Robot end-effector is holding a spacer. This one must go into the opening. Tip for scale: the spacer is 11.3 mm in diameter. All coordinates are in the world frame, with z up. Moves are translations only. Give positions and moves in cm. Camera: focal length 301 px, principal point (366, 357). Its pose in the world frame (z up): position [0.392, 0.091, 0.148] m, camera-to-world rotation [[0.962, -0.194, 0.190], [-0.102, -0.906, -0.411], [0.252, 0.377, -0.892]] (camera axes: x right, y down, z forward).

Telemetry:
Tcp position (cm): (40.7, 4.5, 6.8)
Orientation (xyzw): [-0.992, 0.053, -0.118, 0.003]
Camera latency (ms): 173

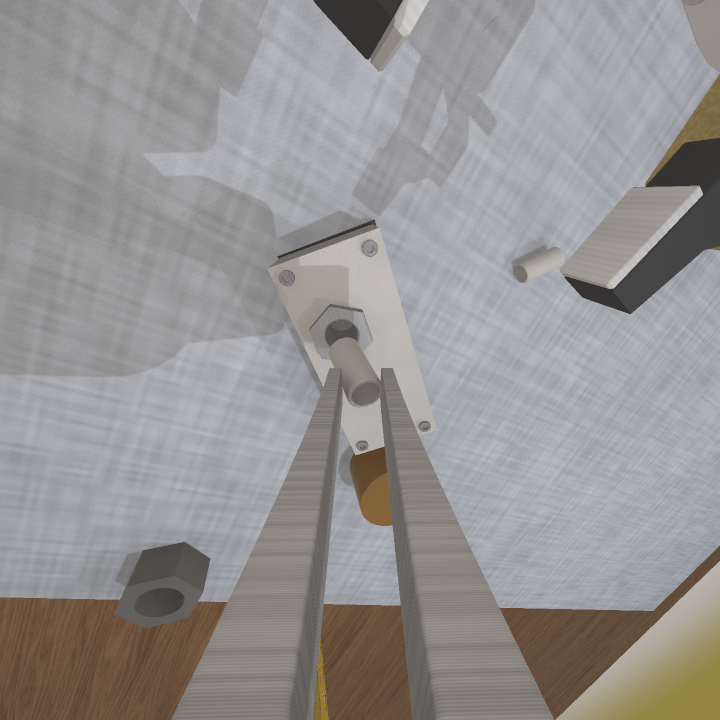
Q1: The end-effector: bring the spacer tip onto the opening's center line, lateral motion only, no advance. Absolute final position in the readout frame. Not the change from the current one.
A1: (40.6, 4.4, 6.8)
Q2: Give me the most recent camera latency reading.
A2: 173 ms
